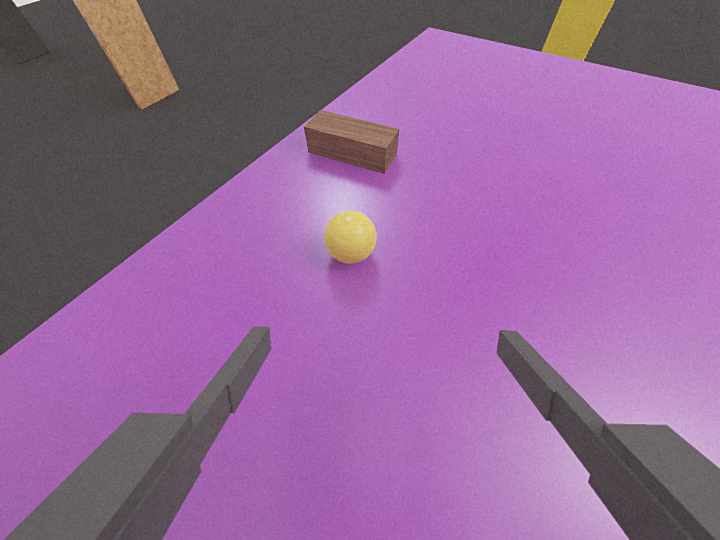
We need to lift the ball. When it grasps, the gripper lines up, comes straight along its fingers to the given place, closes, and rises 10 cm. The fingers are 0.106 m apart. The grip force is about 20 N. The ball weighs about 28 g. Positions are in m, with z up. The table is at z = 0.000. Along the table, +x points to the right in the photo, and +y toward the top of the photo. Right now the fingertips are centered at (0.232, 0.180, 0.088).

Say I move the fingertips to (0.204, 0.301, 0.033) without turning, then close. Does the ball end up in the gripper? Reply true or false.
true
